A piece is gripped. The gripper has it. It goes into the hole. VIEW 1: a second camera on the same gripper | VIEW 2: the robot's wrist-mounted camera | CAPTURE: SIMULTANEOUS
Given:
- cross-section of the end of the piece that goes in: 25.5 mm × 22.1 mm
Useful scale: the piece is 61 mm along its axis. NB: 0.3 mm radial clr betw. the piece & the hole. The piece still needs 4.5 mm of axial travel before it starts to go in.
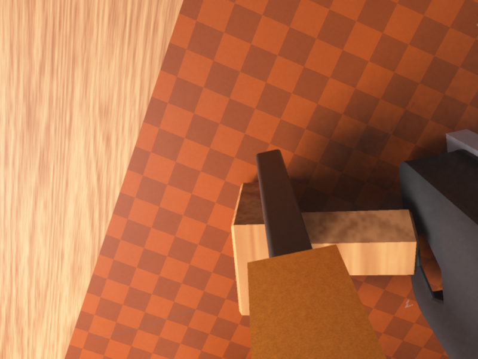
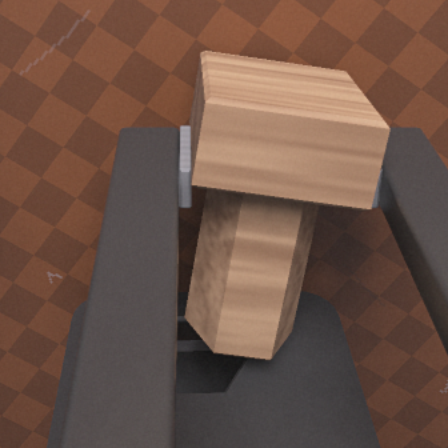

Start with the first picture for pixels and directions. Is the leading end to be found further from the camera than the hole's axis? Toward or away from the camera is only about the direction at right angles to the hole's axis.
No
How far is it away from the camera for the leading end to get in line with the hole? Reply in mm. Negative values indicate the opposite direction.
4.0
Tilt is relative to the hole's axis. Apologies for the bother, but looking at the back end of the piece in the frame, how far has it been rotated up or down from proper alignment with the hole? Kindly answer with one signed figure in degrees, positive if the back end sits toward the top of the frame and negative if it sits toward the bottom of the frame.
+10°
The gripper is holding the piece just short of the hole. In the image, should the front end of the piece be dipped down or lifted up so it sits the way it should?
up
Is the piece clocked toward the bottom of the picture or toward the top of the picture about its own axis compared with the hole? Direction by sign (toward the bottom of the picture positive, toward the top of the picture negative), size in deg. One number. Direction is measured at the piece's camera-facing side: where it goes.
1
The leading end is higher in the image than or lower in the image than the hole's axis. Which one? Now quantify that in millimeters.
Higher, 10.0 mm
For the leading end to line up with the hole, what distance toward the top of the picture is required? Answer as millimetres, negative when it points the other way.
-10.0
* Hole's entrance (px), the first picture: [427, 267]
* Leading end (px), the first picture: [409, 241]
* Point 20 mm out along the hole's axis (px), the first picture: [371, 278]
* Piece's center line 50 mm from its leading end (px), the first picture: [269, 244]
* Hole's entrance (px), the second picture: [192, 352]
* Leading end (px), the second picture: [237, 328]
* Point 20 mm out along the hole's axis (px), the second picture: [192, 280]
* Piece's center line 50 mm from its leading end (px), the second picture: [276, 130]
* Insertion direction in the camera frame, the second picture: [0.00, 0.94, 0.34]
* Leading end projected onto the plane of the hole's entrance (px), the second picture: [237, 344]
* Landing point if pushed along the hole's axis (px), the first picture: [422, 239]
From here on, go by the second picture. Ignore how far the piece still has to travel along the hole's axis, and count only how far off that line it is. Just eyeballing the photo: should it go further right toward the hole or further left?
It should go further left.
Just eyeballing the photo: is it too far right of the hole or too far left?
It's too far right.
